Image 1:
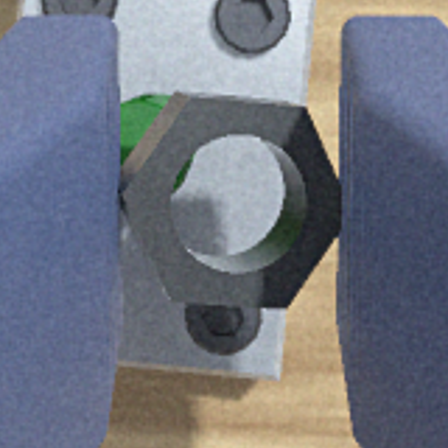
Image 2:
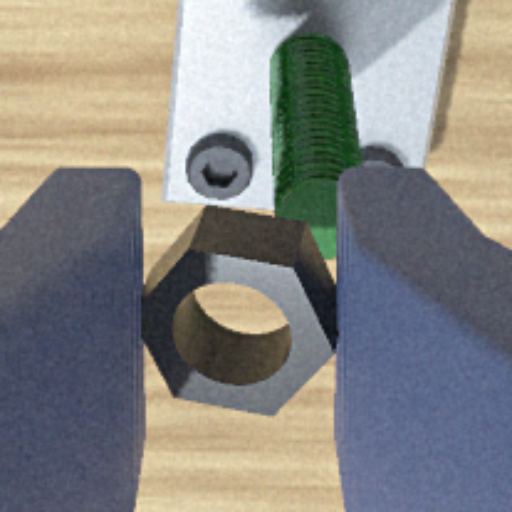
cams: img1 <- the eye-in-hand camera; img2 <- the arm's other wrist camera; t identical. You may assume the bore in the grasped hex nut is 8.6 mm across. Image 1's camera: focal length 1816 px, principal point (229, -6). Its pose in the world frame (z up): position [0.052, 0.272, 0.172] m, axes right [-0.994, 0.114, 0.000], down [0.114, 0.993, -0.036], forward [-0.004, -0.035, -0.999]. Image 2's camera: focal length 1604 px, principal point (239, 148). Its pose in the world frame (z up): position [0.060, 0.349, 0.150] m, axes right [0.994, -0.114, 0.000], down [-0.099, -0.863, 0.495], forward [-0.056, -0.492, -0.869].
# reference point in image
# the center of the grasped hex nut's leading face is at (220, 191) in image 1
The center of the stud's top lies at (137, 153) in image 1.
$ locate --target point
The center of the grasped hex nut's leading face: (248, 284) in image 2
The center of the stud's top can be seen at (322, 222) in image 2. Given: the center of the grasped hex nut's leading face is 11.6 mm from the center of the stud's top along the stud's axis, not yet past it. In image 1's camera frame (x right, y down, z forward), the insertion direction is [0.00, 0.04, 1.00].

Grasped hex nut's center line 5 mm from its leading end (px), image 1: (233, 200)
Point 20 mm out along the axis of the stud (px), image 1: (121, 170)
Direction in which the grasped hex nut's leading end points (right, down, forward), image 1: [-0.18, -0.01, 0.98]
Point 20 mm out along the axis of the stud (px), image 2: (334, 374)
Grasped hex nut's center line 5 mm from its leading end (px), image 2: (236, 321)
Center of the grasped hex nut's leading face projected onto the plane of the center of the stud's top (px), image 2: (247, 202)
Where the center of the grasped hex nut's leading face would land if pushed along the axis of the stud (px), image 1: (220, 179)

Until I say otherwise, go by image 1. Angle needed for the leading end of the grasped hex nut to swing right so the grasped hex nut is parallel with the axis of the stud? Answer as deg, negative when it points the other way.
+10

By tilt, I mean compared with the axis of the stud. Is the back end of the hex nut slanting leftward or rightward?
It slants rightward.

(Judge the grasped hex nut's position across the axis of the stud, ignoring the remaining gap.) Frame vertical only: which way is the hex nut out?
Toward the bottom

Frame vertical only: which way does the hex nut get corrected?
Toward the top

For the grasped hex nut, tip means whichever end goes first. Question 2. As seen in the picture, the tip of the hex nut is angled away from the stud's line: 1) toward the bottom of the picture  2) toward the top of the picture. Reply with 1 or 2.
2
